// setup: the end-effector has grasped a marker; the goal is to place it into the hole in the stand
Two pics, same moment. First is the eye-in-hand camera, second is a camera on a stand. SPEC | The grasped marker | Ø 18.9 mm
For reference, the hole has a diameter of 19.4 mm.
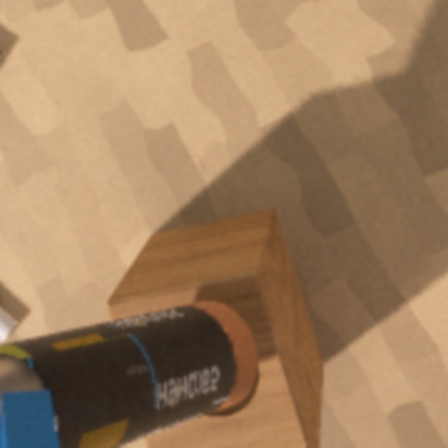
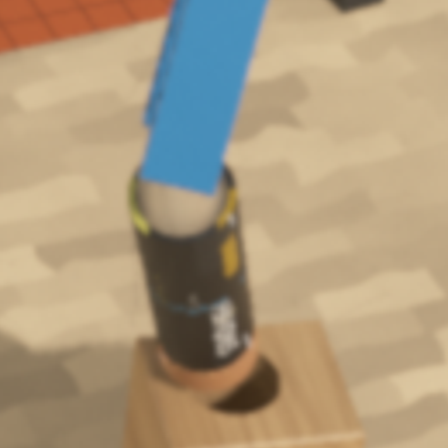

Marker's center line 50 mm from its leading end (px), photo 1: [67, 395]
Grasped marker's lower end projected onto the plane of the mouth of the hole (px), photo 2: [206, 369]
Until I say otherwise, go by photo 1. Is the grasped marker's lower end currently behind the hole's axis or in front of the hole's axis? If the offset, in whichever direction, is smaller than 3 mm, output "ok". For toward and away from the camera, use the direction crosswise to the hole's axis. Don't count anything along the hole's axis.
In front
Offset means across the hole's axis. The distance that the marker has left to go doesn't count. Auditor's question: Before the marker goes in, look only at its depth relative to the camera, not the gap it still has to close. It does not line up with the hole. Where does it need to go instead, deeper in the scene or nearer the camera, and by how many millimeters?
Deeper in the scene, 5.5 mm
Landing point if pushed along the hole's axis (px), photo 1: [220, 341]
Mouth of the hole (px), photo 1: [210, 367]
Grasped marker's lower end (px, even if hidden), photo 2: [209, 349]
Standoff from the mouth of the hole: 5.5 mm
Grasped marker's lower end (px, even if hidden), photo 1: [217, 351]
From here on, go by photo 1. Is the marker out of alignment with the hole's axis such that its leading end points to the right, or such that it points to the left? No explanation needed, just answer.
Right
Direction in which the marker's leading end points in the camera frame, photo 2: [0.10, 0.45, 0.89]
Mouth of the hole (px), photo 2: [232, 379]
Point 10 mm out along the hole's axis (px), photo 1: [204, 386]
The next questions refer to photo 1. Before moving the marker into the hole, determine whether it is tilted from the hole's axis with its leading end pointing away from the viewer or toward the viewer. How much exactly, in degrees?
Away, 1 degree
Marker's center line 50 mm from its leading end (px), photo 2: [188, 233]
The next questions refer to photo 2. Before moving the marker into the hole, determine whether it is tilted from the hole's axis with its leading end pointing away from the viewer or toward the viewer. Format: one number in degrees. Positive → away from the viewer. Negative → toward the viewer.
23
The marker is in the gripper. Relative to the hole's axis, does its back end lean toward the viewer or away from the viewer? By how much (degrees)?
Toward, 23 degrees
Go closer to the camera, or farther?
Closer.
